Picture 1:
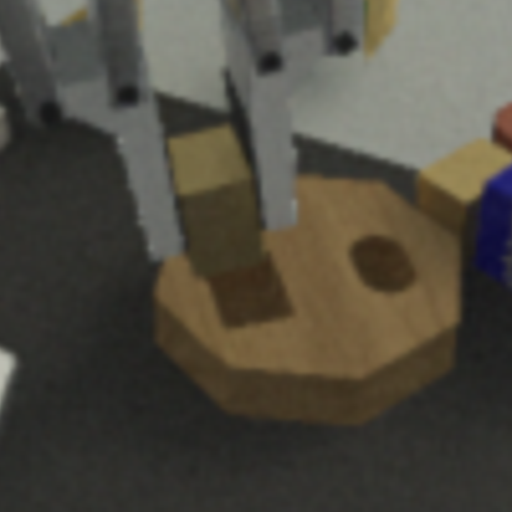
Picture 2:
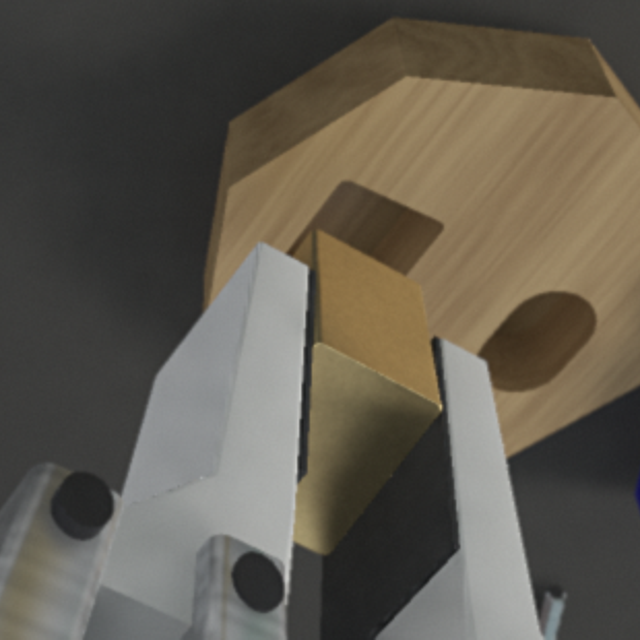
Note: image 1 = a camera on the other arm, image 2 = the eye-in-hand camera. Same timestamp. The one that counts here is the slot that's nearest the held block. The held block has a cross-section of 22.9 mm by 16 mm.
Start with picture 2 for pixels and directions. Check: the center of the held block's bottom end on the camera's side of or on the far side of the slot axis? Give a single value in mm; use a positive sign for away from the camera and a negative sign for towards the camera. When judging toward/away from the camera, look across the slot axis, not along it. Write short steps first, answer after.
Picture 2: leading end at (318, 326), slot at (348, 262)
Picture 1: leading end at (219, 241), slot at (247, 288)
Let g be the gap along the axis, d the offset away from picture 2's camera, and s the offset to the right in picture 2
s ≈ -4.7 mm
In picture 2 it looks 7.0 mm out along the axis: 0.68 g + 0.73 d + 0.01 s = 7.0
In picture 1 it looks 10.1 mm out along the axis: 0.75 g - 0.42 d + 0.52 s = 10.1
Solving: g = 14.5 mm, d = -3.9 mm
Answer: -3.9
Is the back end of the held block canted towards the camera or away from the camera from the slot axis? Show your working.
If it were straight, the held block would be seen about 46° from end-on
It's seen about 36° from end-on
Its back end leans 46 - 36 = 10° towards the camera, so its leading end points away from the camera
Answer: Towards
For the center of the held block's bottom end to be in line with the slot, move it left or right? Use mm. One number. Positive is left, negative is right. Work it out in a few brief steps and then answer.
Leading end at (318, 326), slot at (348, 262)
Gap along the axis ≈ 14.6 mm
Pushed straight in, it lands at (311, 243)
Its miss has a component of 34.6 px left
Scale that way ≈ 7.43 px/mm
Offset = 34.6 / 7.43 = 4.7 mm
Answer: -4.7
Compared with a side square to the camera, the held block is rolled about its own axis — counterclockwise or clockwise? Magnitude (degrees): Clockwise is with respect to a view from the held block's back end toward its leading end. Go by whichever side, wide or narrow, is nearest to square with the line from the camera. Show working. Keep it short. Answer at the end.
Across its leading end, its midline runs from (263, 297) to (372, 354)
Square to the camera, that would run from (253, 329) to (383, 323)
So it's rolled about 34° clockwise
Answer: Clockwise, 34°
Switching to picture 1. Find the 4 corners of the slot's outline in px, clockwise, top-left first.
(199, 261), (269, 248), (297, 316), (223, 330)
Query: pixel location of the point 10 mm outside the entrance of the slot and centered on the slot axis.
(247, 253)
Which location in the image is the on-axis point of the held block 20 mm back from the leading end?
(205, 164)
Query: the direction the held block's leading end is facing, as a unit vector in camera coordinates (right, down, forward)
[0.12, 0.88, 0.46]
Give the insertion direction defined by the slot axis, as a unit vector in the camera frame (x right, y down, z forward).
[-0.02, 0.85, 0.53]
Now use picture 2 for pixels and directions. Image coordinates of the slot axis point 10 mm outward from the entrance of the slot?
(355, 317)
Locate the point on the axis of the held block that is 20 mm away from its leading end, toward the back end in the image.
(322, 443)
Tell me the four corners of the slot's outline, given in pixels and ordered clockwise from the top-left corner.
(343, 177), (447, 224), (353, 340), (250, 298)
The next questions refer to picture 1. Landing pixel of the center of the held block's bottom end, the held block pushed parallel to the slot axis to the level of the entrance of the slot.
(220, 291)
